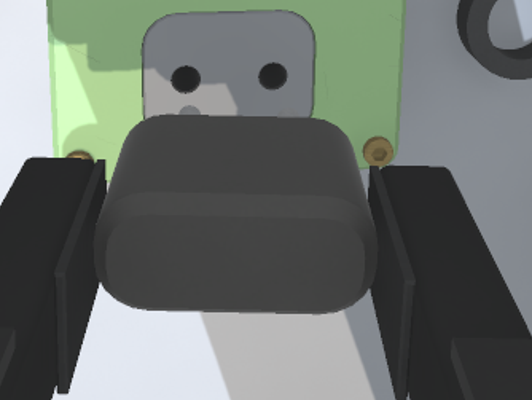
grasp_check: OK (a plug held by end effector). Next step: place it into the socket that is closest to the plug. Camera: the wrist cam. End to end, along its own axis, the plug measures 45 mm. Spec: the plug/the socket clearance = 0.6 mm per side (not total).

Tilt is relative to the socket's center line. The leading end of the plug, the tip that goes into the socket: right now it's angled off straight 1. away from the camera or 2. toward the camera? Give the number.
1
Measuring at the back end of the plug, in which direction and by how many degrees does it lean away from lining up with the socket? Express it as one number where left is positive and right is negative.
+6°
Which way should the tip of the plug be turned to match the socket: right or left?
Left
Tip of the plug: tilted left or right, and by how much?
Right by 6°
